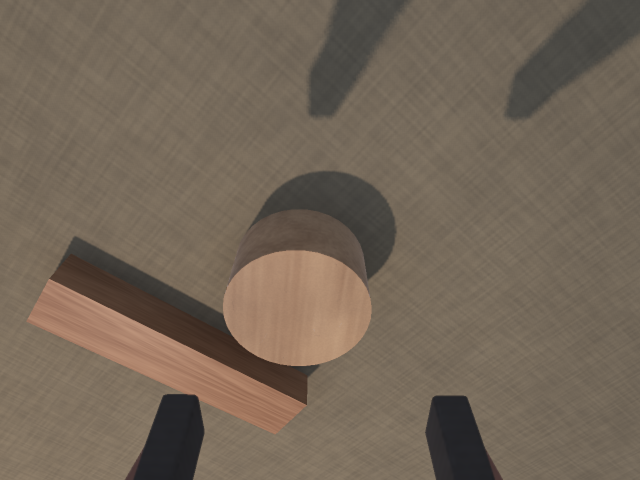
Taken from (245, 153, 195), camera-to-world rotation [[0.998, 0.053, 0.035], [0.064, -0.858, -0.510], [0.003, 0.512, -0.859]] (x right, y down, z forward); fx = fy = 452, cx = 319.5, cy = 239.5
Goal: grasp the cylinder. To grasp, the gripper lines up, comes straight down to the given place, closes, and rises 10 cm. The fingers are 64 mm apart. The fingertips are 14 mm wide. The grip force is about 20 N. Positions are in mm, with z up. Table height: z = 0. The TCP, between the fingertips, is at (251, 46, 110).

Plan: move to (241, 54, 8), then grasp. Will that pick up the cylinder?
No

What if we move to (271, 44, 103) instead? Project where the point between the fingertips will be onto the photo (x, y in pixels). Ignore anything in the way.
(383, 401)

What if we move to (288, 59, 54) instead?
(415, 269)
